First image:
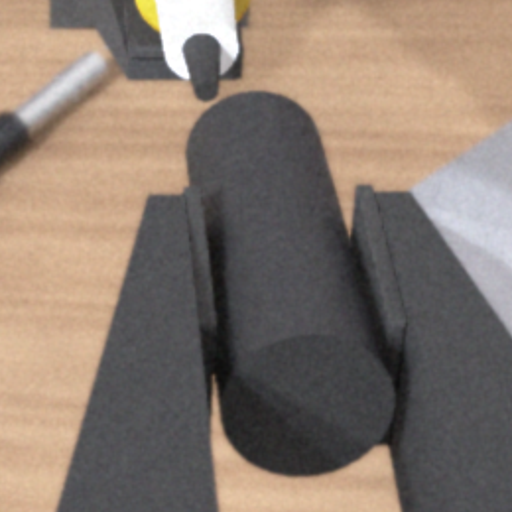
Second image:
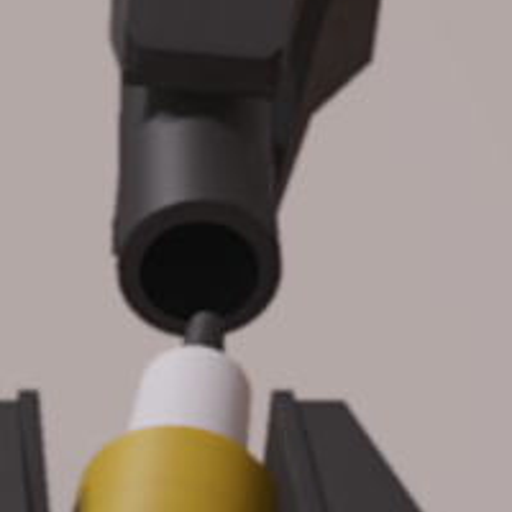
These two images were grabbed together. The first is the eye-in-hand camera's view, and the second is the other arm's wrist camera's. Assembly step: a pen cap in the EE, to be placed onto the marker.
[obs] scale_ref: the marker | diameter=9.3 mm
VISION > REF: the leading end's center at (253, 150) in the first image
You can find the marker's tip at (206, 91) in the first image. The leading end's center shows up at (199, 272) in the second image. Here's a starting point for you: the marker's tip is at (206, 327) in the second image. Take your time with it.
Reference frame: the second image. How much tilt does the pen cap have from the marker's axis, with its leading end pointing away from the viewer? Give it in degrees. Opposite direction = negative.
-1
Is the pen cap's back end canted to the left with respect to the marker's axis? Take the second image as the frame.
Yes
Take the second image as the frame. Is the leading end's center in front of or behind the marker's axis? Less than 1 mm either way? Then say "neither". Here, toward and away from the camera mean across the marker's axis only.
Behind
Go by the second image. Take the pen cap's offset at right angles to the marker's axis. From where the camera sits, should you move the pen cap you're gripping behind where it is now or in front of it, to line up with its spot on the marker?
In front
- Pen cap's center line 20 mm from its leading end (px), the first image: (274, 250)
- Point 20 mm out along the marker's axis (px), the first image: (219, 196)
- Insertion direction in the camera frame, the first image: [-0.06, -0.57, 0.82]
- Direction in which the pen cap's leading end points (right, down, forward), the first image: [-0.07, -0.47, 0.88]
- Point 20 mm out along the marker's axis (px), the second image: (227, 201)
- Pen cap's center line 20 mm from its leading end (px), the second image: (194, 158)
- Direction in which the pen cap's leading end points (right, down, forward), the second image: [-0.09, 0.57, -0.81]
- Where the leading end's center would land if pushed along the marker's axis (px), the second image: (183, 365)
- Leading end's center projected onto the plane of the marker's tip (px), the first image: (241, 79)
